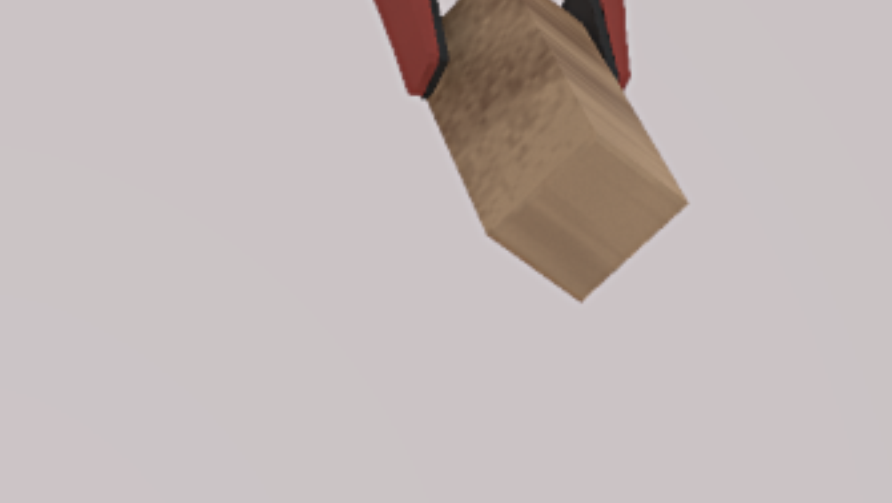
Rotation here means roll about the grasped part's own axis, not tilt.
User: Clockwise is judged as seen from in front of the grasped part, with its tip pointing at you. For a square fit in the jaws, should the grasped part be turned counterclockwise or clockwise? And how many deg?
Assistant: 28° counterclockwise
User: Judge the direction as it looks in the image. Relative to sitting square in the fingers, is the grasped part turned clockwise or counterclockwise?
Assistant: clockwise
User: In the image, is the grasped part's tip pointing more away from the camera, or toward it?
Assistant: toward
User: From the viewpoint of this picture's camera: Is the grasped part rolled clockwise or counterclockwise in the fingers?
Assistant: clockwise
